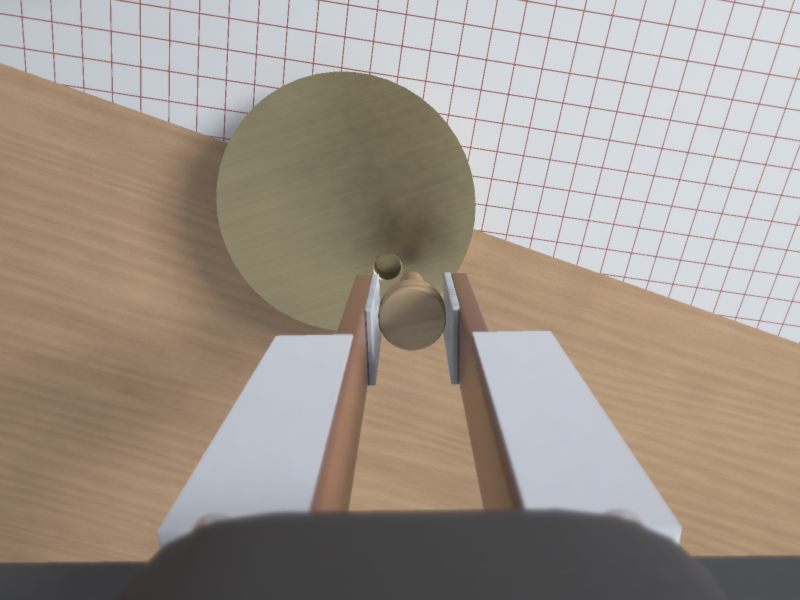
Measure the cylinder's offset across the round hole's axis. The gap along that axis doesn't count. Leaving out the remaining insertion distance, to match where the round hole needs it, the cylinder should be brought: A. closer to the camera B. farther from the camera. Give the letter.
A
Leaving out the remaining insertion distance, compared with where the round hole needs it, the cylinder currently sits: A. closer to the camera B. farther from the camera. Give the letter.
B
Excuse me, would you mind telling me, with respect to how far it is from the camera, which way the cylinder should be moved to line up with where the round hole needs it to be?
Nearer the camera
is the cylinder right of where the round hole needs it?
yes
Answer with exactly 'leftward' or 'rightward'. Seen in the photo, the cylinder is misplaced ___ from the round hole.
rightward
